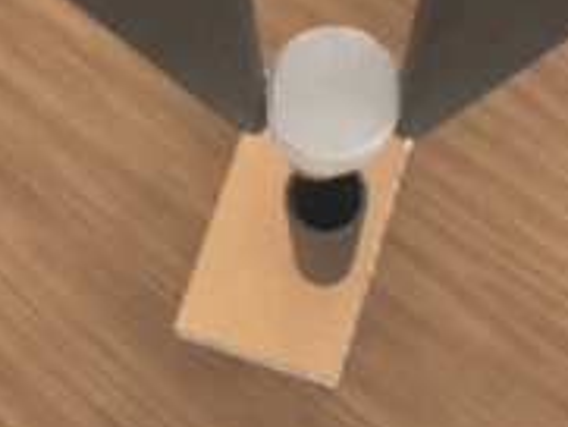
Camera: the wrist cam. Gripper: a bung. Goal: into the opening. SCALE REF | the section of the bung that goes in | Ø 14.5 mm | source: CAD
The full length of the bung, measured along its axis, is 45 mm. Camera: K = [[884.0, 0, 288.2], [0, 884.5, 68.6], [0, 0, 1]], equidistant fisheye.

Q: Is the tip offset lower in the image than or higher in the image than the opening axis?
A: Higher

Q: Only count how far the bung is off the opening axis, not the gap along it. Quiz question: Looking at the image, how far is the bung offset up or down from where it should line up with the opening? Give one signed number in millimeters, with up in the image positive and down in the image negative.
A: +7.0 mm

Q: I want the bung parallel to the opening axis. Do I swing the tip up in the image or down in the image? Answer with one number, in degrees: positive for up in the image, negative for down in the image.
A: -5

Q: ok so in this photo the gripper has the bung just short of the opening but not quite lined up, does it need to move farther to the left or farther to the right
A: farther to the right
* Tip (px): x=317, y=146
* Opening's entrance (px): x=326, y=195
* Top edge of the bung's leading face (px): x=317, y=114
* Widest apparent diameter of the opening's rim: 74 px
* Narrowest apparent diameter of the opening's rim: 71 px
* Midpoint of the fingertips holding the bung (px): x=330, y=114
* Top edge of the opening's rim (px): x=325, y=160
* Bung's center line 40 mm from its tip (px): x=332, y=97
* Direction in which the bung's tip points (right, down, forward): [-0.02, 0.27, 0.96]

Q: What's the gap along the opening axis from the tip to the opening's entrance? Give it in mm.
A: Unclear from nearly end-on: probably 8 to 27 mm. A look from the side would settle it.
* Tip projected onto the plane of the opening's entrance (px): x=317, y=162
